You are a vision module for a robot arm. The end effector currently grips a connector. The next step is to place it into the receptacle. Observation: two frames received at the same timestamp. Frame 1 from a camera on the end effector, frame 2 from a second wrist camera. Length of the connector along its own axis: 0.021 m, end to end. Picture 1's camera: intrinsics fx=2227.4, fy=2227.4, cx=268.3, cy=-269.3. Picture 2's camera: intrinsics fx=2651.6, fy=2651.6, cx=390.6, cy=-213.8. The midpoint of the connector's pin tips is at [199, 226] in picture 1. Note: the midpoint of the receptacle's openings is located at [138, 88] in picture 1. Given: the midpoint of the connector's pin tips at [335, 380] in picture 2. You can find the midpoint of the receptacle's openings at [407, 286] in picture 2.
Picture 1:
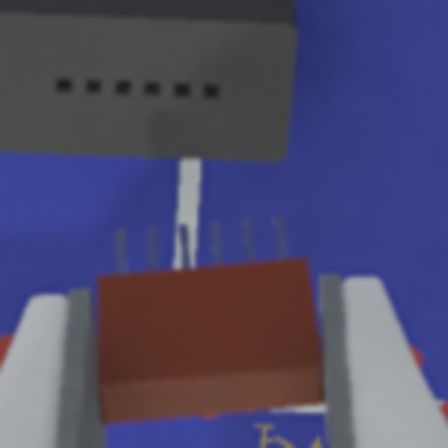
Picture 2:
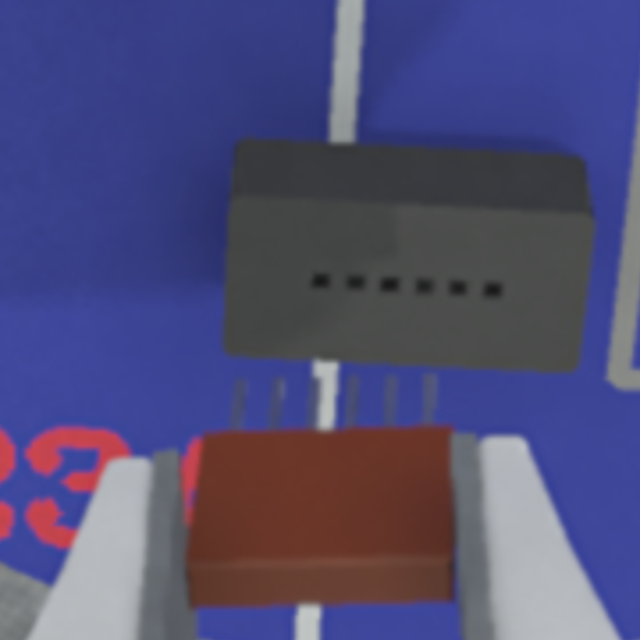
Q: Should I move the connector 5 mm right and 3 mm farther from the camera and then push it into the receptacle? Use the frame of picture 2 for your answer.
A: No. Tilt the connector's rear end 2° right, pivoting on its tip. Turn it 7° clockwise, as seen from its rear end. Then make that move, and slide it straight in.
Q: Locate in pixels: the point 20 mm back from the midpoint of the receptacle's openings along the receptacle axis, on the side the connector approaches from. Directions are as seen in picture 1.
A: [133, 227]
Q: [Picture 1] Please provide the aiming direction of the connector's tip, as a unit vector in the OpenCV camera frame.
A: [-0.07, -0.39, 0.92]
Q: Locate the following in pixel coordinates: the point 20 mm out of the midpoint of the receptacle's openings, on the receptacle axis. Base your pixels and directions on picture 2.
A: [412, 457]
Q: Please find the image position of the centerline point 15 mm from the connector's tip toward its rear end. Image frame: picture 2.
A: [324, 525]
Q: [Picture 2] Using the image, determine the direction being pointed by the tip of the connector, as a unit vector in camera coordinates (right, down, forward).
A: [0.03, -0.39, 0.92]
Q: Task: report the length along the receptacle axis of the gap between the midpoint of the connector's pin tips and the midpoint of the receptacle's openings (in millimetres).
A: 16
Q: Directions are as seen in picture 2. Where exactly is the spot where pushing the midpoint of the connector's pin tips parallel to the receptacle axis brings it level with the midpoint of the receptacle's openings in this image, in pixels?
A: [336, 251]
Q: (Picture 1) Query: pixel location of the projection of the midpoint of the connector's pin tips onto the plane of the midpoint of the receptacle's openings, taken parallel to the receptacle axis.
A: [198, 118]
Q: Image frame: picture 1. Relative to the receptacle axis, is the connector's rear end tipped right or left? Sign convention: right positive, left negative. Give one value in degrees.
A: 2
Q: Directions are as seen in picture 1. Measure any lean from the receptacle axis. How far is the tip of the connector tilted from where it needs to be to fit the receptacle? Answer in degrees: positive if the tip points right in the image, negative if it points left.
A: -2°
